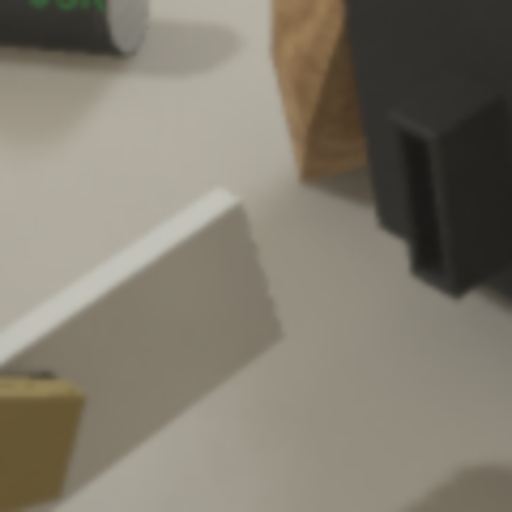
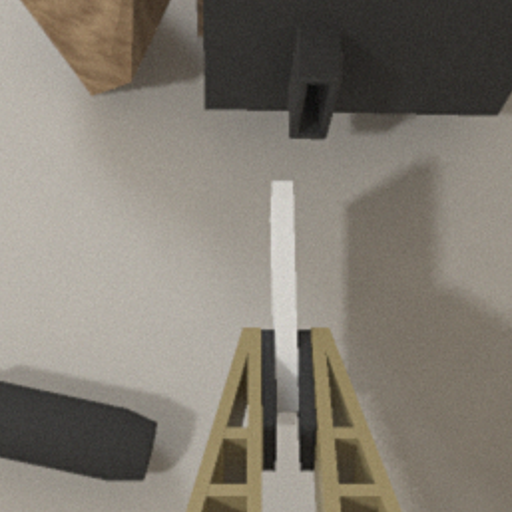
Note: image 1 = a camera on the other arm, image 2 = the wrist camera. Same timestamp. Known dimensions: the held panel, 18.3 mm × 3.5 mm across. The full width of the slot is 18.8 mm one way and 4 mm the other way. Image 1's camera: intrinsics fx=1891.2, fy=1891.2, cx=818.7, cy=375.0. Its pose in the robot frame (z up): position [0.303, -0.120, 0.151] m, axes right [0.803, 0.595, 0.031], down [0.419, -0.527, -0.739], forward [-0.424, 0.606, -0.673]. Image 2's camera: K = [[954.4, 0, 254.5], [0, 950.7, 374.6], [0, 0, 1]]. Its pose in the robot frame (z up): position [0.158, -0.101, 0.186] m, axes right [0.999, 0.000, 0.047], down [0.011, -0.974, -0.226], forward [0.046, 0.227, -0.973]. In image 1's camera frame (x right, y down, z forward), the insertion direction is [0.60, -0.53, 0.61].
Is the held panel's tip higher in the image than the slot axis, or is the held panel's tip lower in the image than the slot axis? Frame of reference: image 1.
Higher

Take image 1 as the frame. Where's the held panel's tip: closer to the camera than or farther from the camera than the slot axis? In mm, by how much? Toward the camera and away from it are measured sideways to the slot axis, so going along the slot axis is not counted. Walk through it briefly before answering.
Image 1: tip at [252, 264], slot at [421, 210]
Image 2: tip at [281, 199], slot at [313, 112]
Let g be the gap along the axis, d the offset away from image 1's camera, and s the offset downward in image 1
s ≈ -4.7 mm
In image 1 it looks 17.2 mm out along the axis: 0.86 g + 0.51 d + 0.01 s = 17.2
In image 2 it looks -6.0 mm across the axis (right is positive): -0.8 d + 0.6 s = -6.0
Solving: g = 17.7 mm, d = 4.0 mm
Answer: 4.0 mm farther

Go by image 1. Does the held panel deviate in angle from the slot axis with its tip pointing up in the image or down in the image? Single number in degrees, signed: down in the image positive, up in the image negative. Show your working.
Tip at [252, 264]
20 mm back along its center line: [95, 376]
If it were straight, that would be at [89, 367]
The difference has a component of 10.3 px down in the image
At about 10.7 px/mm, that's 10.3 / 10.7 = 1.0 mm
Its tail end leans asin(1.0 / 20) = 3° that way, so its tip points up in the image
Answer: -3

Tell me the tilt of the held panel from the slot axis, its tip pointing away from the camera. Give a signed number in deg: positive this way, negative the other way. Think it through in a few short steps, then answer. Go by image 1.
Tip at [252, 264]
20 mm back along its center line: [95, 376]
If it were straight, that would be at [89, 367]
The difference has a component of 1.4 px farther from the camera
At about 3.87 px/mm, that's 1.4 / 3.87 = 0.4 mm
Its tail end leans asin(0.4 / 20) = 1° that way, so its tip points closer to the camera
Answer: -1

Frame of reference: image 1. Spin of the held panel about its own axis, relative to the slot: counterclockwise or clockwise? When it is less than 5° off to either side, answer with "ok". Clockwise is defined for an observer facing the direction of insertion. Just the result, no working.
ok

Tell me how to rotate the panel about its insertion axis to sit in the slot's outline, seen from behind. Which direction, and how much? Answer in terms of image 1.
Clockwise, 3 degrees
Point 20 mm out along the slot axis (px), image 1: [277, 305]
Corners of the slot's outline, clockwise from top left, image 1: [397, 130], [425, 144], [444, 285], [418, 271]
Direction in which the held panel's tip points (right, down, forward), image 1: [0.58, -0.57, 0.58]
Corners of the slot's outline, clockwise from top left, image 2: [307, 85], [331, 85], [318, 136], [298, 135]
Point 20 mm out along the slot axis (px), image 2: [315, 213]
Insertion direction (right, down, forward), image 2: [0.00, -0.97, 0.23]
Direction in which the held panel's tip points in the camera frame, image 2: [-0.02, -0.98, 0.18]
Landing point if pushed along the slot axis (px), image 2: [280, 109]
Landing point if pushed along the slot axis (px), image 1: [380, 183]
